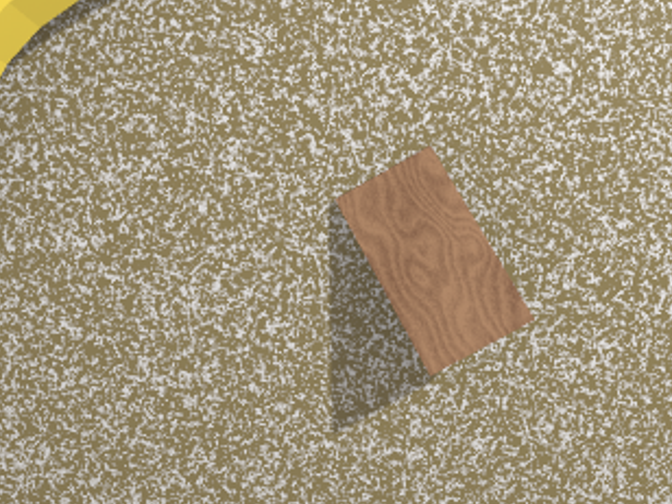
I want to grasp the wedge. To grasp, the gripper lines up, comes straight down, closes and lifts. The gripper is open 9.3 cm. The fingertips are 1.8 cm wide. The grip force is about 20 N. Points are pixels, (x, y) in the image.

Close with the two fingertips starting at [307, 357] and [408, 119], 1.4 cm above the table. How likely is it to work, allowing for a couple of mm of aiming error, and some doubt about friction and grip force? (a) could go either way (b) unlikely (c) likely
b
